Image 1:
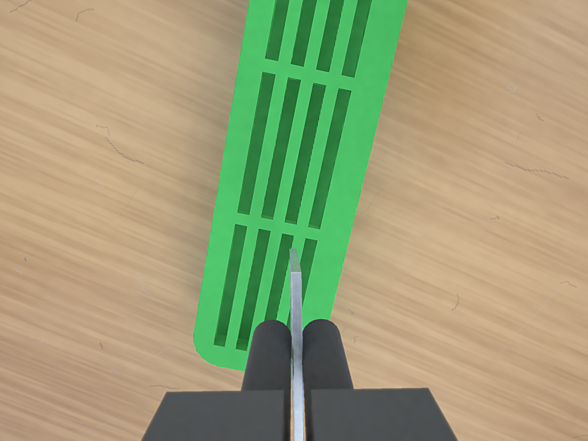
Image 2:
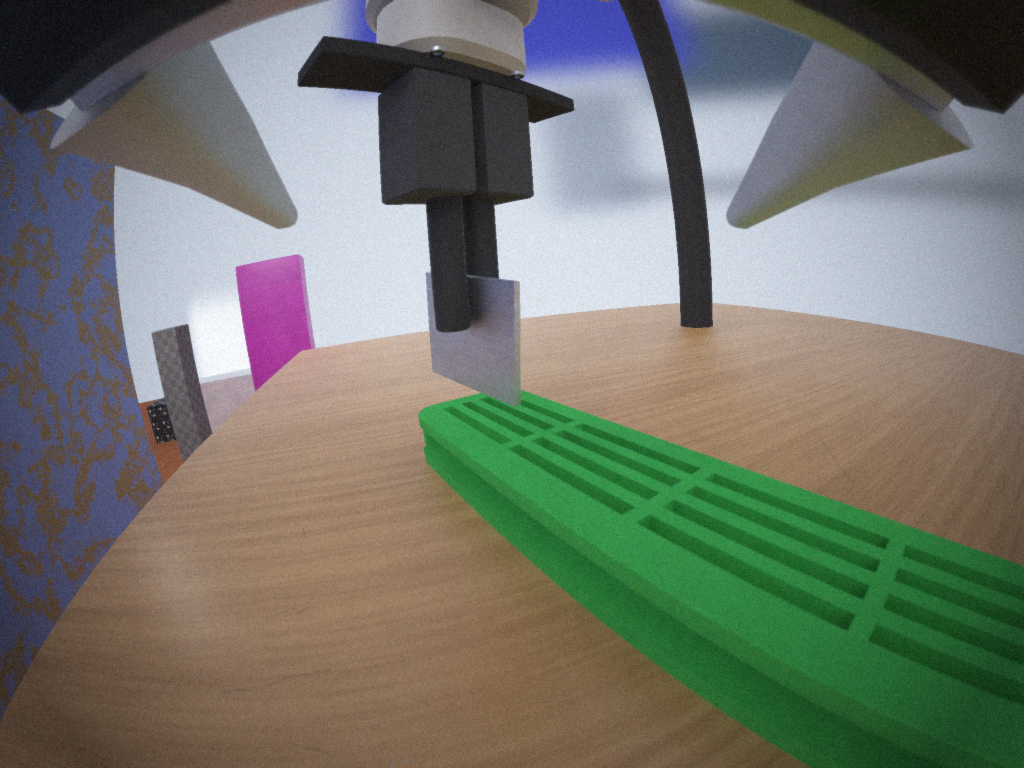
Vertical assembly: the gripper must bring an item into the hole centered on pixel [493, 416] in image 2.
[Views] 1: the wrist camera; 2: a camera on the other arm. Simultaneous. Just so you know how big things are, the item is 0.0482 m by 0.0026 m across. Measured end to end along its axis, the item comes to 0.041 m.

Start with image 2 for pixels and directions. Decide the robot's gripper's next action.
Swing the item's tail end 3 degrees left and 7 degrees farther from the camera, pivoting on its leading end. Turn it 13 degrees clockwise, as seen from its tail end. Shift the item 0.7 cm right and 0.3 cm farther from the camera. Then slide it straight in.
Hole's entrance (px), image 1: (275, 296)
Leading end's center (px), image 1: (294, 316)
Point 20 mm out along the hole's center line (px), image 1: (272, 320)
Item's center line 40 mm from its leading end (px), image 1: (297, 364)
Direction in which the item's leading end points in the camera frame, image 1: [-0.02, -0.08, 1.00]
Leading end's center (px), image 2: (471, 386)
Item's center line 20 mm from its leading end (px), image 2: (469, 334)
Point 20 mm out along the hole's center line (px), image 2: (488, 366)
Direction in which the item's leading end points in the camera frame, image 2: [0.01, 0.93, 0.38]
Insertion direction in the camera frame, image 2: [0.09, 0.96, 0.26]
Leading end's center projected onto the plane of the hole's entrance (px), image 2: (475, 421)
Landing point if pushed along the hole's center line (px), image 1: (294, 300)
